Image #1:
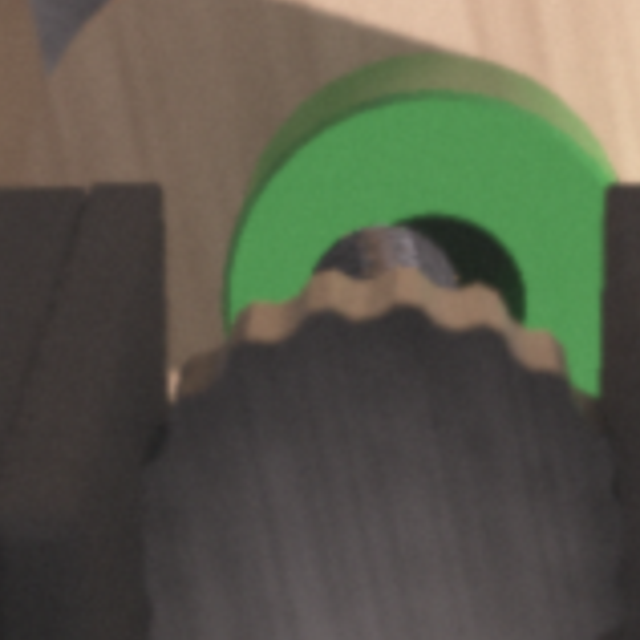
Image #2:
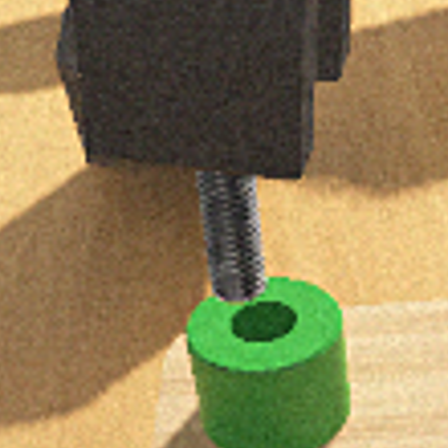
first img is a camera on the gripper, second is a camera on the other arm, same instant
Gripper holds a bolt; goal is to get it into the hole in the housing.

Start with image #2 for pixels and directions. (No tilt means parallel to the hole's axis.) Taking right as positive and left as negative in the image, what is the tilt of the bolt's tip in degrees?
-1.7°

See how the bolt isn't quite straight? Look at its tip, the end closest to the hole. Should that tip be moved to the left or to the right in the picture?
Right

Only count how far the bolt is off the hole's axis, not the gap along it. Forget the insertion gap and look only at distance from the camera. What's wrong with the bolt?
Too close to the camera.

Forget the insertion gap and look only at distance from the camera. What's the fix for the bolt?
Move it away from the camera.

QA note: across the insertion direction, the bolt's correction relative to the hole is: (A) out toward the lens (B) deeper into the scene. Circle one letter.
B

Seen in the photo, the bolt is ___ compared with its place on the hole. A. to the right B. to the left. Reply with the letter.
B

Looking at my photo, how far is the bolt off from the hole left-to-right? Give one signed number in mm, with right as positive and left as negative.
-2.0 mm
